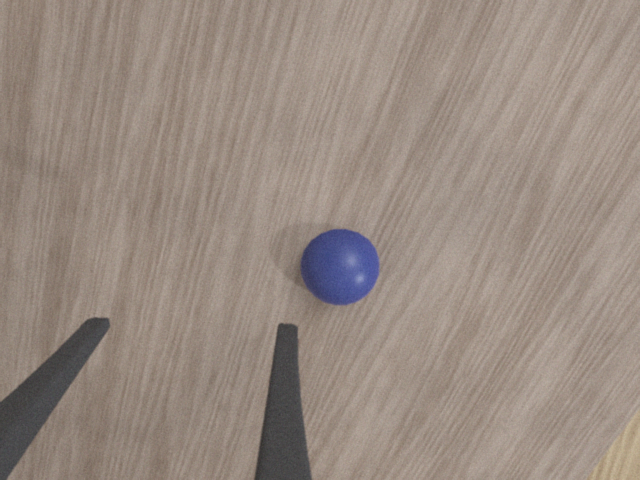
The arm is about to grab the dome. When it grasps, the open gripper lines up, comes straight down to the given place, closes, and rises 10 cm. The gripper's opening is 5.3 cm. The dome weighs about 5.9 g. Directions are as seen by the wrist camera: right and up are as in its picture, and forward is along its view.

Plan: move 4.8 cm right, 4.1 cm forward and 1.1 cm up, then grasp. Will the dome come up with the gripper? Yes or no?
No

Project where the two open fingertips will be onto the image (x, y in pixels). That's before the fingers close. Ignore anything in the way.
[273, 278] and [405, 282]

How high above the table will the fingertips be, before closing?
1.2 cm

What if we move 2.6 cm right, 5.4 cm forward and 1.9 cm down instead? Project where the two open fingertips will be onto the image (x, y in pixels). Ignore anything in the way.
[226, 344] and [349, 348]

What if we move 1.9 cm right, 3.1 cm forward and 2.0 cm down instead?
[196, 359] and [334, 364]

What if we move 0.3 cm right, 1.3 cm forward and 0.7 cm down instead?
[134, 336] and [289, 341]

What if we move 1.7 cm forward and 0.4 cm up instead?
[131, 302] and [282, 307]
